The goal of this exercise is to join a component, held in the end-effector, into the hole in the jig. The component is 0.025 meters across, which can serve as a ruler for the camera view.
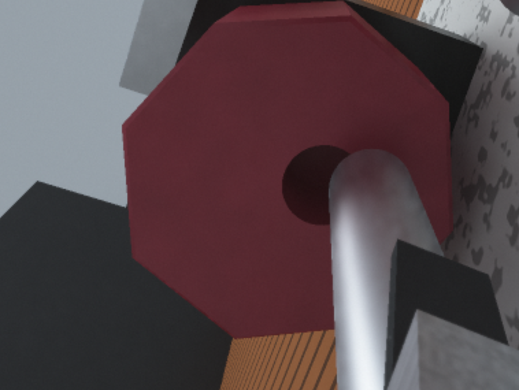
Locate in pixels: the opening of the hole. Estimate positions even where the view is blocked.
[323, 185]
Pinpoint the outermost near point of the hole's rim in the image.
[318, 145]
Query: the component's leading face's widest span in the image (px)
84 px
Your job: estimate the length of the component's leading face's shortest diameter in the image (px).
80 px
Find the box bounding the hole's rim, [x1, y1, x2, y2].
[281, 145, 364, 225]
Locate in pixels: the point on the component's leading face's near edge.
[366, 149]
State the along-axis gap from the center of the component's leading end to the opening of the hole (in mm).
8.9 mm
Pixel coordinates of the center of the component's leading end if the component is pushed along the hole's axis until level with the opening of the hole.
[368, 177]
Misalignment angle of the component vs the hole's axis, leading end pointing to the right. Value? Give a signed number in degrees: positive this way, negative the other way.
0.0
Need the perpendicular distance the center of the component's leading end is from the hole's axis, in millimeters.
14.1 mm
